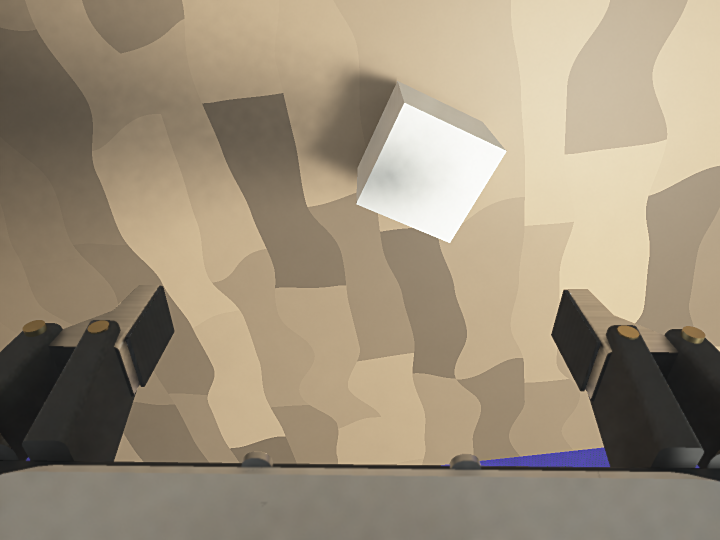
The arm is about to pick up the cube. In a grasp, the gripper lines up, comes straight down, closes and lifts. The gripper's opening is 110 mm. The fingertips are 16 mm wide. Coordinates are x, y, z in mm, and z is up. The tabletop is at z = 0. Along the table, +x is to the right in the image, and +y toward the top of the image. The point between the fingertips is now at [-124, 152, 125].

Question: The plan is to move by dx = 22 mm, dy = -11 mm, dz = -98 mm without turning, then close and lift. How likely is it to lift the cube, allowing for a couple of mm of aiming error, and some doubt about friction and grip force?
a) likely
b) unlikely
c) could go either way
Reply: b

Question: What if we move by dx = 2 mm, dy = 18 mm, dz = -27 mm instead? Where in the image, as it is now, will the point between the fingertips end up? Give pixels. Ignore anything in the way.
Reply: [369, 213]

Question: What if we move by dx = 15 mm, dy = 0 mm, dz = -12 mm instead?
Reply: [412, 287]

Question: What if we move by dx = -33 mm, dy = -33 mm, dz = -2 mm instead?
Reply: [260, 388]

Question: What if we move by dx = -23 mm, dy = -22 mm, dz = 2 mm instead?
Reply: [286, 373]
